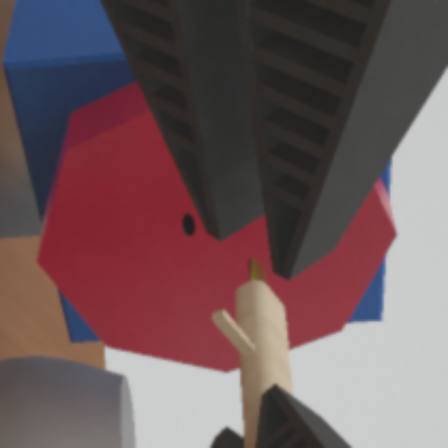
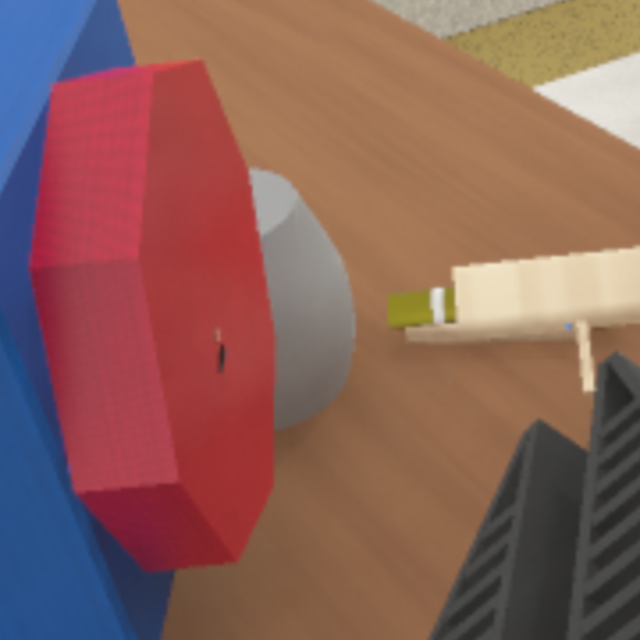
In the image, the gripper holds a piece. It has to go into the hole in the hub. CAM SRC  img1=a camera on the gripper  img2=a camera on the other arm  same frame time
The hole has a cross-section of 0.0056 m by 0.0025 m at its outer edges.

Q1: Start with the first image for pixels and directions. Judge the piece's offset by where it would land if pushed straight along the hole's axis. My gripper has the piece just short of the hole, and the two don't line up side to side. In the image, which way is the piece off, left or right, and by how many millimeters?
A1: Right, 12.2 mm

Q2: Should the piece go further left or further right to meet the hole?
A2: left

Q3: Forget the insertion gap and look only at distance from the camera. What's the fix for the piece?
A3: Move it away from the camera.

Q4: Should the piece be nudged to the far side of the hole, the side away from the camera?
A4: Yes

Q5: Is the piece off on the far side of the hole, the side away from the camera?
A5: No

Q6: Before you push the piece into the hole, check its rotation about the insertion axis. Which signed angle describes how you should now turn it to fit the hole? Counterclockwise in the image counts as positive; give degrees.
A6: -28°
